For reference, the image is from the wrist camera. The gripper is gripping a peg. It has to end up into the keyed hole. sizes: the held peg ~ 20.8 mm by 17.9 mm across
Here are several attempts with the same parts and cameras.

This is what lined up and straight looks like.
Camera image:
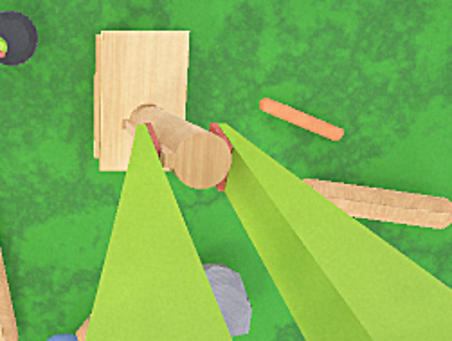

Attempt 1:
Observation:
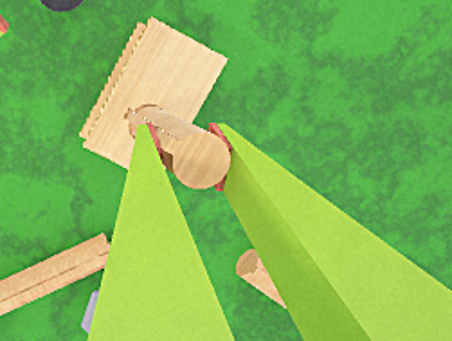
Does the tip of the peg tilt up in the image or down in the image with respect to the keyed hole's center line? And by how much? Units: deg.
0 deg
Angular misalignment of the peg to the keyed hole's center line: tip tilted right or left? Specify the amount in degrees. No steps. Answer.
0 deg
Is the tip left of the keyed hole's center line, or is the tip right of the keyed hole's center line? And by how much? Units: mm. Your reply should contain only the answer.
0.0 mm

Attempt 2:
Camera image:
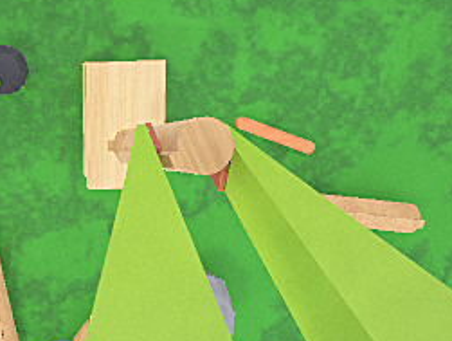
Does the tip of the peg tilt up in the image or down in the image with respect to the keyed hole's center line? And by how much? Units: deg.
down, 10 deg
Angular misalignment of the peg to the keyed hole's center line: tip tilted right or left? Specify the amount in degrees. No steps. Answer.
left, 4 deg

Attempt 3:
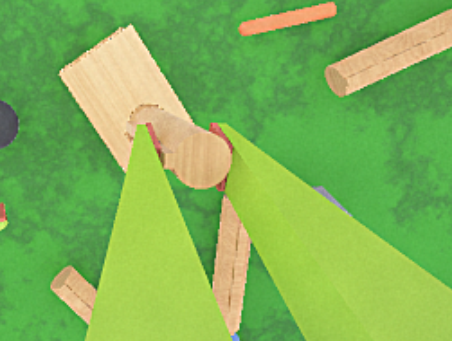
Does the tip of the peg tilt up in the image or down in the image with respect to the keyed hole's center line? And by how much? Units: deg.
down, 1 deg
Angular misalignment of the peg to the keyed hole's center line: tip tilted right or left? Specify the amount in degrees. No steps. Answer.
left, 1 deg
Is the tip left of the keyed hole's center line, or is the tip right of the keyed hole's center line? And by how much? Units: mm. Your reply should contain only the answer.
left, 0.1 mm

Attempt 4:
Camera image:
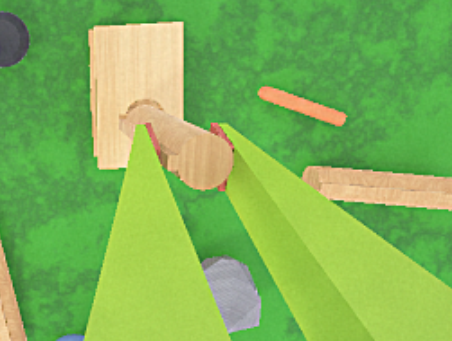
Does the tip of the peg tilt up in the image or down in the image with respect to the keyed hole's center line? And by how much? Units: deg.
up, 1 deg
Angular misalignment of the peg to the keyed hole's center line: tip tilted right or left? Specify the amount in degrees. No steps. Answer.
left, 3 deg
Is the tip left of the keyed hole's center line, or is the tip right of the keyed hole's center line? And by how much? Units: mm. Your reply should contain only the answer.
left, 1.5 mm

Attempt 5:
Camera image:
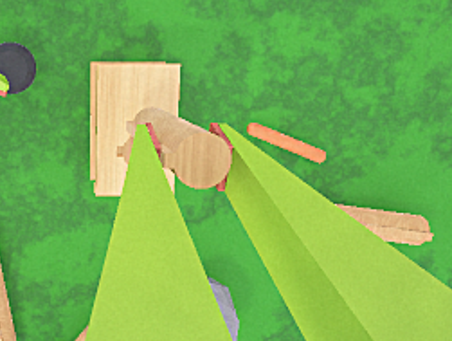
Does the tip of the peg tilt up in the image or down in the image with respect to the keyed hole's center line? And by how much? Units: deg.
down, 1 deg
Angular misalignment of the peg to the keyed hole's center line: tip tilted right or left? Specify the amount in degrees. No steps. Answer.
right, 1 deg
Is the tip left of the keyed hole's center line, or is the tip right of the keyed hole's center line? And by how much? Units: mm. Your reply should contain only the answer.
right, 0.7 mm

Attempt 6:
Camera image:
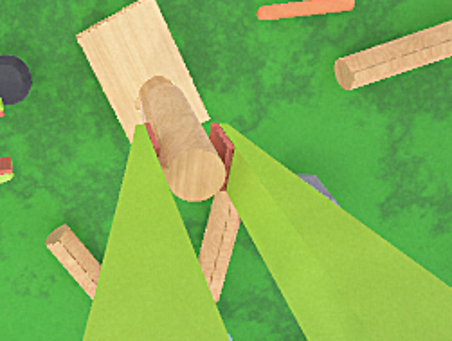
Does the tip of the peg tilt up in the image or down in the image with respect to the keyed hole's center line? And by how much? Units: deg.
up, 7 deg
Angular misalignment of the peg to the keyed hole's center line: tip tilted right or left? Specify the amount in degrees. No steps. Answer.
right, 3 deg
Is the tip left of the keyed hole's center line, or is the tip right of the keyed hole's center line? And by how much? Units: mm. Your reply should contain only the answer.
right, 0.1 mm

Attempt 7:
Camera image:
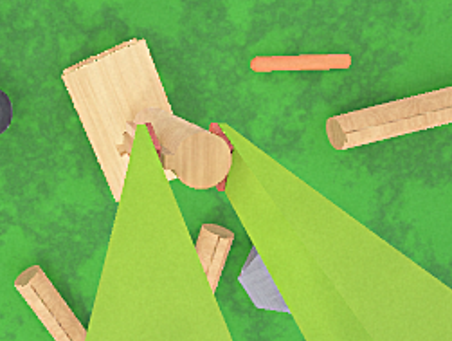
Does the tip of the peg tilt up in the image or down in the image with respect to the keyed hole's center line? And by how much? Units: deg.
down, 3 deg
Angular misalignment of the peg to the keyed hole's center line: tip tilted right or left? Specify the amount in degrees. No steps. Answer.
left, 2 deg
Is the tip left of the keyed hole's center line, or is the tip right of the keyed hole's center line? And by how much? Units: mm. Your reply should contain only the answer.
right, 3.7 mm
